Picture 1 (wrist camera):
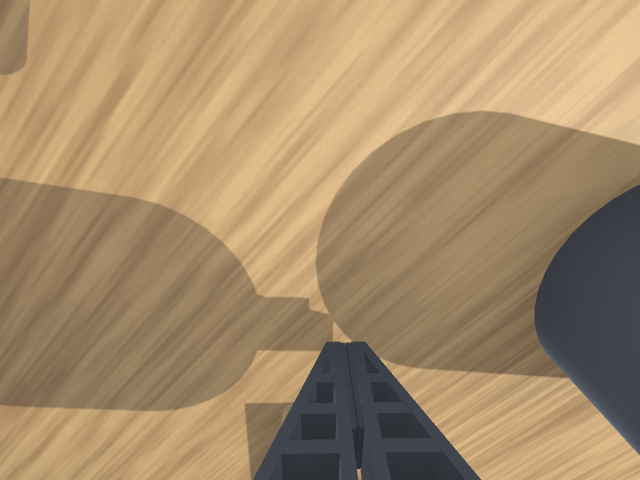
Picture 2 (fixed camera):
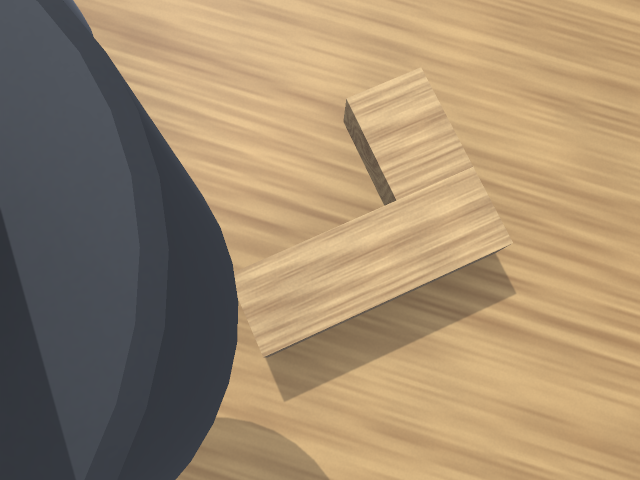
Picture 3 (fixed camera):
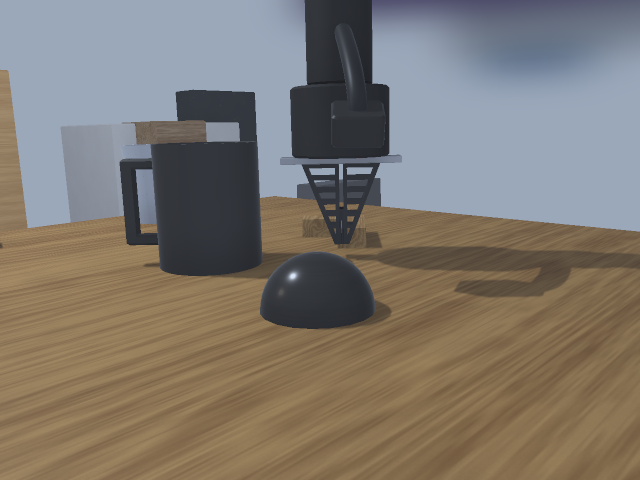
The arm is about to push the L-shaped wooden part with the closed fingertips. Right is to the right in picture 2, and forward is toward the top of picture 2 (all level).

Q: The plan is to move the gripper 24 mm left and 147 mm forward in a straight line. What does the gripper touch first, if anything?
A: The mug
